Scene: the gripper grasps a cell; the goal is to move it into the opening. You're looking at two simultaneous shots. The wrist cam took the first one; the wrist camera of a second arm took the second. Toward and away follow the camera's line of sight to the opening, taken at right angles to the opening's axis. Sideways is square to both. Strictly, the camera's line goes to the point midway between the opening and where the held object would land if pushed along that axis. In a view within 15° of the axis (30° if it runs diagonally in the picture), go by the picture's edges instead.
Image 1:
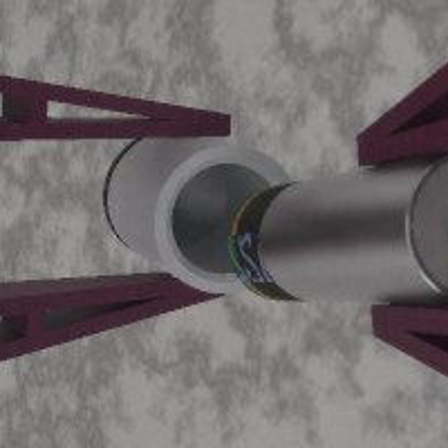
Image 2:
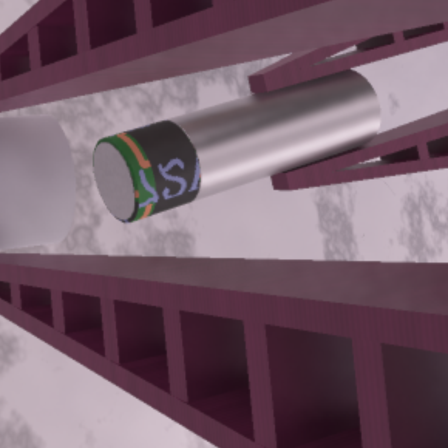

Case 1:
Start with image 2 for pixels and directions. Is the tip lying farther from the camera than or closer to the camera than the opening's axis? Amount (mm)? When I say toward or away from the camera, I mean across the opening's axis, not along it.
farther, 2.6 mm
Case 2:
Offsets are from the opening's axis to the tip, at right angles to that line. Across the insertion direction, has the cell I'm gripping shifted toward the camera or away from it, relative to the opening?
It has shifted away from the camera.
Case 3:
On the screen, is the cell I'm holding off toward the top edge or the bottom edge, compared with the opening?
bottom
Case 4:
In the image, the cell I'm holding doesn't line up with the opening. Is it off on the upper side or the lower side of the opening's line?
lower
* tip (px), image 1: [281, 243]
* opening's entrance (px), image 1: [229, 219]
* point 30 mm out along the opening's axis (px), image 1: [318, 257]
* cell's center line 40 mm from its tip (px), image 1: [428, 230]
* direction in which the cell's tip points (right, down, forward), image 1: [-0.51, 0.07, 0.86]
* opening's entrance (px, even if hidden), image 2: [48, 178]
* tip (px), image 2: [113, 181]
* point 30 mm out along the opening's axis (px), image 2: [216, 163]
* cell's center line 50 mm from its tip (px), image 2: [352, 106]
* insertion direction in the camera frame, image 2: [-0.93, 0.07, -0.37]
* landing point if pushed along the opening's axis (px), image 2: [43, 187]
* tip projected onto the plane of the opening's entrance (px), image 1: [248, 229]
